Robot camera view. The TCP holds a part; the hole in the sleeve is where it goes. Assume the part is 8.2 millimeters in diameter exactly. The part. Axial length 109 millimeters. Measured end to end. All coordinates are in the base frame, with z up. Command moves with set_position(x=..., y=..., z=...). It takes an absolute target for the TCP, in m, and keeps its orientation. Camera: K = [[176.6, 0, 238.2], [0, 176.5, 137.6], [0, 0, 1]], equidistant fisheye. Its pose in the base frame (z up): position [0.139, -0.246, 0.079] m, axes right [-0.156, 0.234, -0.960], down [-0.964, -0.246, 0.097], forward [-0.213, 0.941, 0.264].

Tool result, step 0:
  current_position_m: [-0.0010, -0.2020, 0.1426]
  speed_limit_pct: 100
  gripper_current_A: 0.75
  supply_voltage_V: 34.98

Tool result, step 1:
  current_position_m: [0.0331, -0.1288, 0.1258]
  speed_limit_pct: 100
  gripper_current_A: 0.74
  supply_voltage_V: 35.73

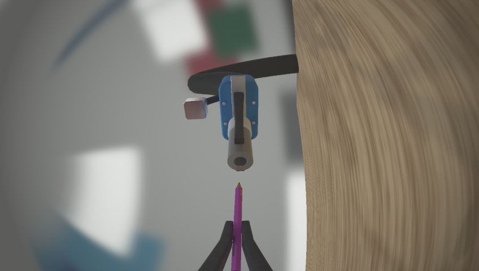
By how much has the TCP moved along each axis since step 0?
[0.0341, 0.0732, -0.0168]
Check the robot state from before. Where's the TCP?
[0.0331, -0.1288, 0.1258]
